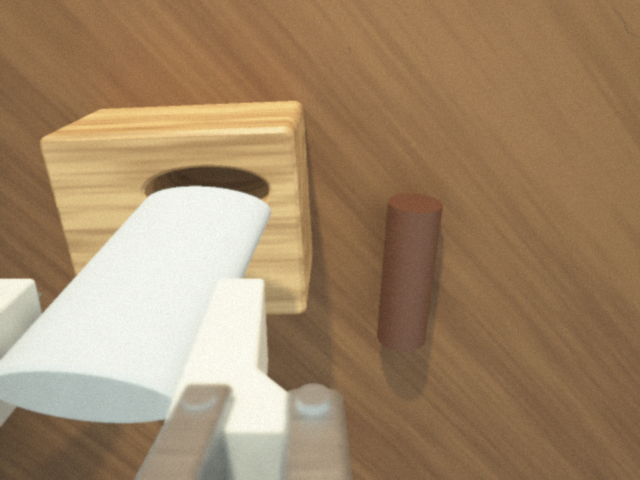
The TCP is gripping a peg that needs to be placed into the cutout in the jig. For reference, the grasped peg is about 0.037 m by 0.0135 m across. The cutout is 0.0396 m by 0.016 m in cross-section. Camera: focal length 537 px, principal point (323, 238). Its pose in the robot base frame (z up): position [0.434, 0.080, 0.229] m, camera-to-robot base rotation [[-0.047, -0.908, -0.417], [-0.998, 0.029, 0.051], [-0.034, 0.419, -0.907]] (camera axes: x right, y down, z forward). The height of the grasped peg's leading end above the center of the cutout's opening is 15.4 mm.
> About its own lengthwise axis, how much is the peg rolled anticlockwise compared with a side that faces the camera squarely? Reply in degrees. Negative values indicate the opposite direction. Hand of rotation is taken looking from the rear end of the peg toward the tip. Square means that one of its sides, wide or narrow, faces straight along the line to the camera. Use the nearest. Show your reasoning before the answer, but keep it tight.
Across its tip, its midline runs from (150, 204) to (267, 210)
Square to the camera, that would run from (154, 172) to (258, 239)
So it's rolled about 35° anticlockwise
Answer: 35
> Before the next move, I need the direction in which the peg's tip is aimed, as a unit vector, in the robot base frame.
[0.11, -0.10, -0.99]
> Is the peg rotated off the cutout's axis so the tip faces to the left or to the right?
Right
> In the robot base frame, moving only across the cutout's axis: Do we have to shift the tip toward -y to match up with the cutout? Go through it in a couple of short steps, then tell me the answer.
Move to the right ≈ -4.3 mm, along [-0.05, -1.00, 0.00]
Move toward the bottom of the picture ≈ 1.3 mm, along [-1.00, 0.05, 0.00]
y: -4.3 × -1.0 + 1.3 × 0.05 = 4.4 mm
Answer: No
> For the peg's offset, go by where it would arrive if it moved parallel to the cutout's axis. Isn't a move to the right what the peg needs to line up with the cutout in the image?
No
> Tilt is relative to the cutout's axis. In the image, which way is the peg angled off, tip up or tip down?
Tip up
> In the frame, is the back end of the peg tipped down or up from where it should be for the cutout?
down
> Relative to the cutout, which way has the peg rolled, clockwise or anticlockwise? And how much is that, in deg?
3° clockwise
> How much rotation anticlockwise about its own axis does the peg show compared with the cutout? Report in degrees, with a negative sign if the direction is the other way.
-3
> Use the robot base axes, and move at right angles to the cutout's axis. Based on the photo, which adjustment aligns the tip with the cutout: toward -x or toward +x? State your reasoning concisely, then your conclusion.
Move to the right ≈ -4.3 mm, along [-0.05, -1.00, 0.00]
Move toward the bottom of the picture ≈ 1.3 mm, along [-1.00, 0.05, 0.00]
x: -4.3 × -0.05 + 1.3 × -1.0 = -1.1 mm
Answer: -x
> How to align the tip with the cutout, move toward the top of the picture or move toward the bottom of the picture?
Down
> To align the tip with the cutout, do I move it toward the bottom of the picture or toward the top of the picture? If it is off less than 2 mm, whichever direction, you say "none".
none
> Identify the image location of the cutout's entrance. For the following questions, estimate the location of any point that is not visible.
(206, 192)
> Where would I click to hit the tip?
(207, 207)
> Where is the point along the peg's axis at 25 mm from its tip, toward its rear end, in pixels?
(176, 254)
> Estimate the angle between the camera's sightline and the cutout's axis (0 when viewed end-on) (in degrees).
24
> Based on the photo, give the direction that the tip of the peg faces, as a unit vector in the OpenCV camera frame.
[0.13, -0.51, 0.85]
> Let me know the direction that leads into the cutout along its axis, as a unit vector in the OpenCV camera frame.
[0.03, -0.42, 0.91]
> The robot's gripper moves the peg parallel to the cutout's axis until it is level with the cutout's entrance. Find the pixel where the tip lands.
(219, 188)
